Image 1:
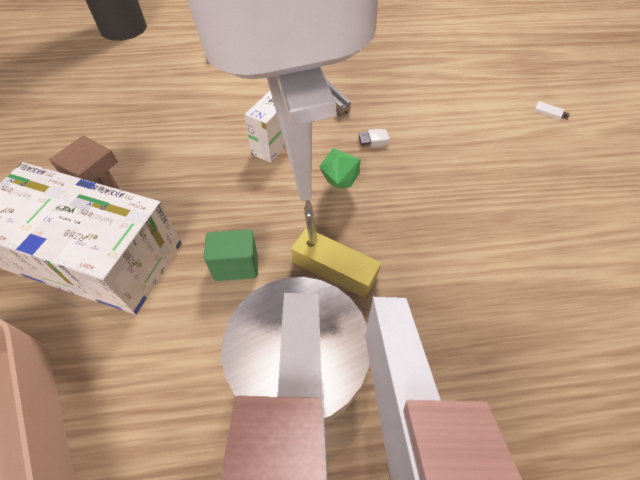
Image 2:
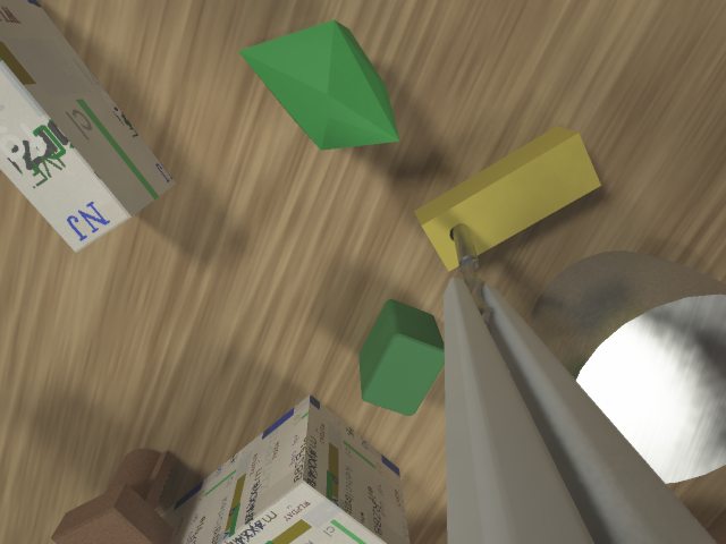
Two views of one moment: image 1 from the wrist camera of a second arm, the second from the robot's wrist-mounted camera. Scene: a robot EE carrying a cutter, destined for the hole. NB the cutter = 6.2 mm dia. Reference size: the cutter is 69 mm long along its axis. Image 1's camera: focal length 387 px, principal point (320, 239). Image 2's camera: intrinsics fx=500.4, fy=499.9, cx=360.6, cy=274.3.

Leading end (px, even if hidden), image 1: (313, 241)
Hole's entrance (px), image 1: (310, 243)
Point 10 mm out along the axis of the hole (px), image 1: (310, 235)
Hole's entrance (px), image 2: (458, 234)
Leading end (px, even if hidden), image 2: (461, 230)
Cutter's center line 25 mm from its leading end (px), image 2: (467, 257)
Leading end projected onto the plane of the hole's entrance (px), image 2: (460, 229)
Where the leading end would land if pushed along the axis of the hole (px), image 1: (313, 242)
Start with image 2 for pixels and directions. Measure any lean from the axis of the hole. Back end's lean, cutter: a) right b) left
b
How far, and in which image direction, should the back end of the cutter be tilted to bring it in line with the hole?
8° to the right
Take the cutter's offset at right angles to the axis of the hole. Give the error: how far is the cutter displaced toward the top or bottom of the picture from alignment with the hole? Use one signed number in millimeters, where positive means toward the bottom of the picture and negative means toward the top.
-1.8 mm
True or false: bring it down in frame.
True
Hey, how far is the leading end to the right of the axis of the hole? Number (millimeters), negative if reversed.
0.4
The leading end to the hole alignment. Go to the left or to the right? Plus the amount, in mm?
0.4 mm left
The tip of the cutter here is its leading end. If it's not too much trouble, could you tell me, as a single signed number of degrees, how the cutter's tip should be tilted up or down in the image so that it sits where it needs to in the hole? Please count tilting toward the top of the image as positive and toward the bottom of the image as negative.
-2°
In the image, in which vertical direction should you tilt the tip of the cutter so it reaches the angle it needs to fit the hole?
Down
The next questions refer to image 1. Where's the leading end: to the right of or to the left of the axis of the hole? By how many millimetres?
1.8 mm right
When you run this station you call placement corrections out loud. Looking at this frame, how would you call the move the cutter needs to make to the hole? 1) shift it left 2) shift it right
1
